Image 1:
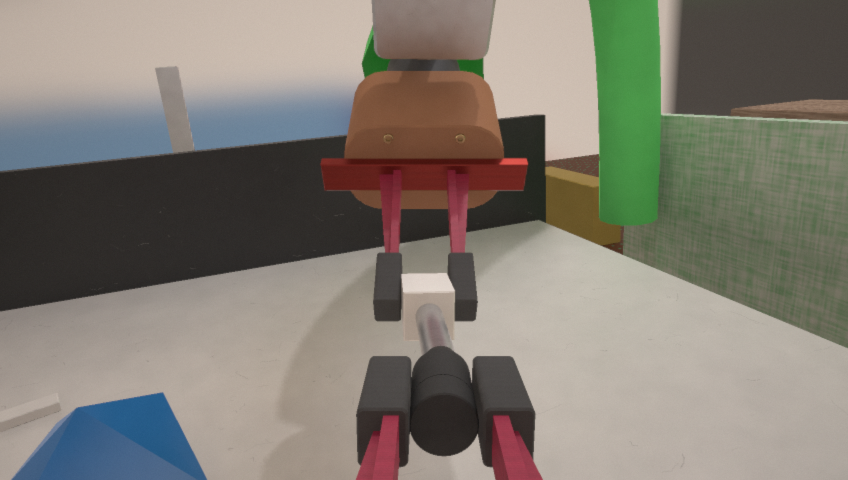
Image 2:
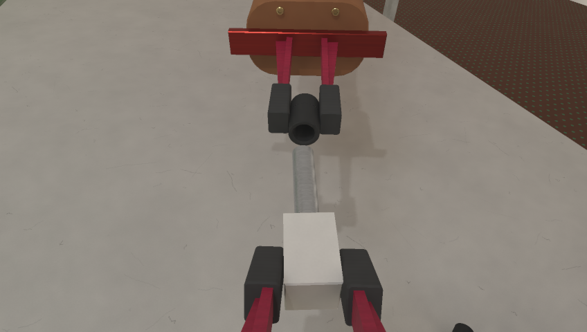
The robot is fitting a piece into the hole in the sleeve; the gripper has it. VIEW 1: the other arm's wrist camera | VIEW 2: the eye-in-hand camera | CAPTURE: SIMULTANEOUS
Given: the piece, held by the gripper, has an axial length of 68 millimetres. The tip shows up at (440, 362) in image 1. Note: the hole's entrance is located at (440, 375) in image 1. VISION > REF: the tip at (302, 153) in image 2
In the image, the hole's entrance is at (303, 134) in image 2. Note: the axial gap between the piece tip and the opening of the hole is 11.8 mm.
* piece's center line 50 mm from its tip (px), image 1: (427, 308)
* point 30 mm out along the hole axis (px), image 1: (437, 332)
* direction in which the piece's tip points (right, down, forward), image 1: [0.07, 0.18, -0.98]
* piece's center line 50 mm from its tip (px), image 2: (309, 248)
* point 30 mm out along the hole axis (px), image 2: (302, 179)
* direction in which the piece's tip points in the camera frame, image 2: [-0.03, -0.71, 0.70]
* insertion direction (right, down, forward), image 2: [0.04, -0.70, 0.72]
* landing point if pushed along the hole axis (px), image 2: (303, 136)
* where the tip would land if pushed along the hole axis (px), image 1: (441, 381)
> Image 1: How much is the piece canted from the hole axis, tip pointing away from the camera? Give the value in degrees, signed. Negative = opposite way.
-1
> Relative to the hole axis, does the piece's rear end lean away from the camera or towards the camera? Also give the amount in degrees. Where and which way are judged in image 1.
away, 1°
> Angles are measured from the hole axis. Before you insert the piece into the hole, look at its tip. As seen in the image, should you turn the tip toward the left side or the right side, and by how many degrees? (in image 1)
The left side, 4 degrees
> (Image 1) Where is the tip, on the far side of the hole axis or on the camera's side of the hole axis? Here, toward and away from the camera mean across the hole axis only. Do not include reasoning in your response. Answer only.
far side
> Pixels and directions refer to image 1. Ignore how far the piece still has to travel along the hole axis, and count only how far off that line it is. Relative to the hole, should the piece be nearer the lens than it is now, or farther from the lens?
Nearer
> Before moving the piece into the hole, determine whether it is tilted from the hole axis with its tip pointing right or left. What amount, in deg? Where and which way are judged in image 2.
left, 4°
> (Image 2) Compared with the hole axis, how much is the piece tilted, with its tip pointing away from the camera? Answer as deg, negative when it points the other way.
-1
